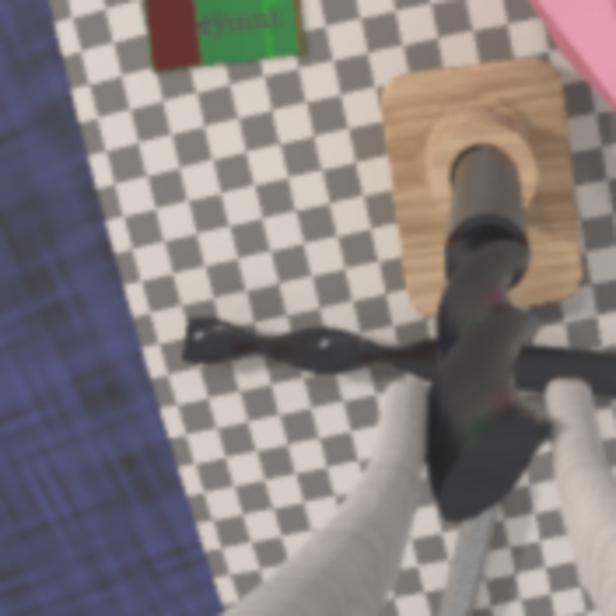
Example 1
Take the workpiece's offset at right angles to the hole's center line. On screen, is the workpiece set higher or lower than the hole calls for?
higher
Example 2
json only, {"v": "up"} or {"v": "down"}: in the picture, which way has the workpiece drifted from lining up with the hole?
{"v": "up"}
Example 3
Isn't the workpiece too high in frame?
Yes
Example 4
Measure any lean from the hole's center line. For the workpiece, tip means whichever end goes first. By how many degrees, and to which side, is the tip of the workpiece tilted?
4° to the right
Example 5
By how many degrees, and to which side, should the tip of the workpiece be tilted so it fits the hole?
4° to the left
